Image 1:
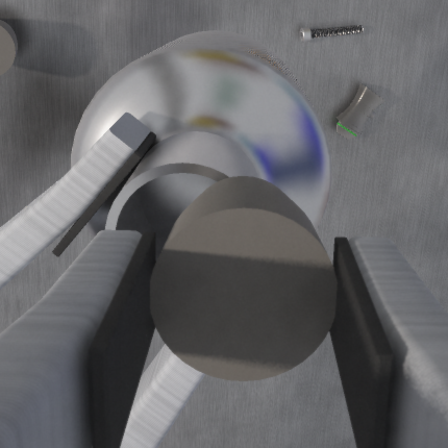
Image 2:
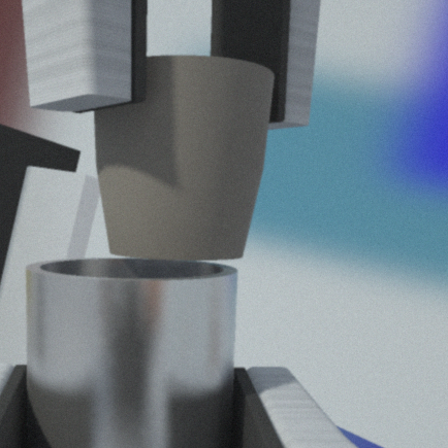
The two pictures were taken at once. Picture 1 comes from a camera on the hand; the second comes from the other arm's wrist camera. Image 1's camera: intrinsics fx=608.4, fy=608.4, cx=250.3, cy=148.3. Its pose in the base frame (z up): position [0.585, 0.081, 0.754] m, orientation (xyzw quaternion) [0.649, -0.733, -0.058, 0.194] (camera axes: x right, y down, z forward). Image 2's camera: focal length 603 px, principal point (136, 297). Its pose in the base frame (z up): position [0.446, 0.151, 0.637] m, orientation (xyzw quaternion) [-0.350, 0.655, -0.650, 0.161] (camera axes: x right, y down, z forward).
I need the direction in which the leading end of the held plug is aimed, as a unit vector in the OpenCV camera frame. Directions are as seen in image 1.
[-0.02, -0.24, 0.97]

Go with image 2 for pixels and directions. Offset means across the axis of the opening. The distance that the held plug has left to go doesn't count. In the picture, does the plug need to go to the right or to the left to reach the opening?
It needs to go to the left.

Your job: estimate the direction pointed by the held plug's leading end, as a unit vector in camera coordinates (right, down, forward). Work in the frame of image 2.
[-0.03, 0.99, 0.15]

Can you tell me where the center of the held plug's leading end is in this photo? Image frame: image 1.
(242, 229)

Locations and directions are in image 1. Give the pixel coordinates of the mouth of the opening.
(184, 239)

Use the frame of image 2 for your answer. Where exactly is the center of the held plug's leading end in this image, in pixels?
(175, 254)

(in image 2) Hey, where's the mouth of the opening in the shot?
(131, 267)

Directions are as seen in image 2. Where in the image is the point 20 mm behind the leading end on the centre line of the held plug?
(179, 146)

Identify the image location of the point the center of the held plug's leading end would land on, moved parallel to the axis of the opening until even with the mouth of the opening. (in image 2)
(175, 261)

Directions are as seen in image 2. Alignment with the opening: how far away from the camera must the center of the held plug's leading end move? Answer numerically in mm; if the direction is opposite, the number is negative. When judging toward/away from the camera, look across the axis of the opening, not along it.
-11

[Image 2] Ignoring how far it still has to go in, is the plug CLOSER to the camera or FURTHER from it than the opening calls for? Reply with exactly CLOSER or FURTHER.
FURTHER

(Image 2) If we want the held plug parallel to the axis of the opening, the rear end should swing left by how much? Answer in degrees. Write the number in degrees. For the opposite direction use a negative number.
1

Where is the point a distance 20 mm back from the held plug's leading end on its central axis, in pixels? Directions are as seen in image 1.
(243, 267)

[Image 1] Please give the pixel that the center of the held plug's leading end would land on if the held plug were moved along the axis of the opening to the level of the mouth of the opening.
(242, 227)

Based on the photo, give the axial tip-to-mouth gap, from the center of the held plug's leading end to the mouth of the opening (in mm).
1

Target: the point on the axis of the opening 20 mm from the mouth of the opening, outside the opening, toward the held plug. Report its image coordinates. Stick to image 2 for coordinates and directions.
(133, 147)
